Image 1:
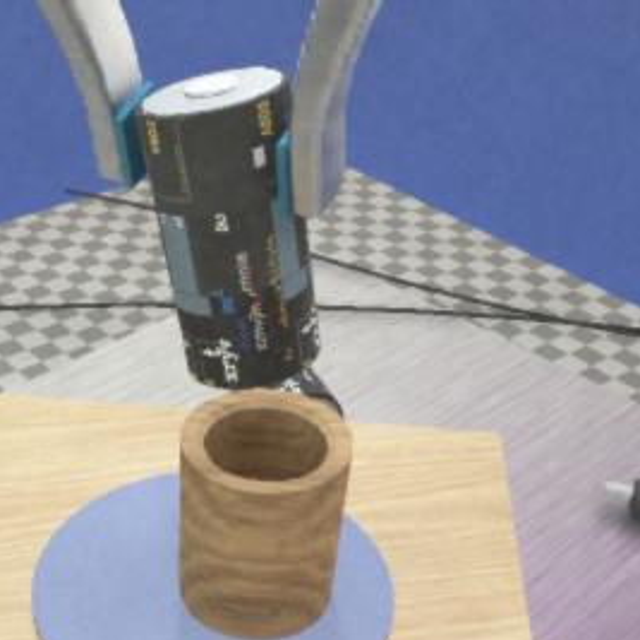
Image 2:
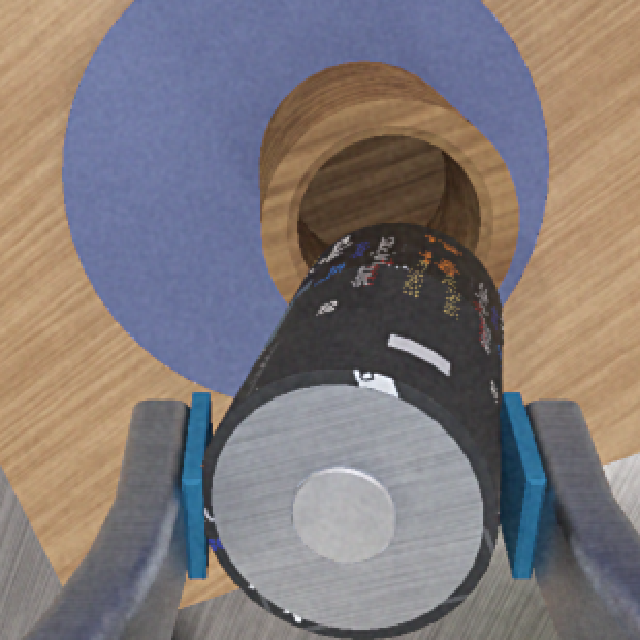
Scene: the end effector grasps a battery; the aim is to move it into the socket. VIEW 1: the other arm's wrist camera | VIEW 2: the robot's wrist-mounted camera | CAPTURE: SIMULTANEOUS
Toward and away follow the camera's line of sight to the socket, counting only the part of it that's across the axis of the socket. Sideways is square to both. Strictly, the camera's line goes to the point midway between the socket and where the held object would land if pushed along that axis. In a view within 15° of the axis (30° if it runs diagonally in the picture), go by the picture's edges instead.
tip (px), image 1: (253, 357)
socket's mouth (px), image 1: (266, 437)
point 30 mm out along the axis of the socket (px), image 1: (273, 338)
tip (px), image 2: (398, 321)
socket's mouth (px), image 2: (390, 229)
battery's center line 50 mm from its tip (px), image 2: (357, 465)
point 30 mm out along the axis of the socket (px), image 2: (413, 280)
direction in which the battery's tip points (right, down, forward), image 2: [0.19, -0.31, 0.93]
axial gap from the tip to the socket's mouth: 28 mm
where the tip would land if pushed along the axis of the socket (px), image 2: (379, 268)
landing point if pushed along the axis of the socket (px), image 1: (248, 450)
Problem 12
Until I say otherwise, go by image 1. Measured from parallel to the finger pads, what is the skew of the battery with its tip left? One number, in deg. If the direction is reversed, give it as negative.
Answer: -11
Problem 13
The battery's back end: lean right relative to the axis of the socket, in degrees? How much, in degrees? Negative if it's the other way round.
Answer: -12
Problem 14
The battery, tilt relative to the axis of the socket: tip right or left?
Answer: right
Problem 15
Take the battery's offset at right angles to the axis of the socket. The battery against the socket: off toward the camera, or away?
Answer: toward the camera
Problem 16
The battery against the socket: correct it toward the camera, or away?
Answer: away
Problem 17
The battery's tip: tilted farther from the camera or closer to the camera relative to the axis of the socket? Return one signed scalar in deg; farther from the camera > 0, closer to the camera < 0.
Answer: -5
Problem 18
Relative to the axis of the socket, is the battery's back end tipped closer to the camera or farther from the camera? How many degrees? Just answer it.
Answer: farther, 5 deg
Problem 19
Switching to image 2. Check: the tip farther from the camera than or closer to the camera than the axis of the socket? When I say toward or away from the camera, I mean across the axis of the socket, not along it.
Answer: farther
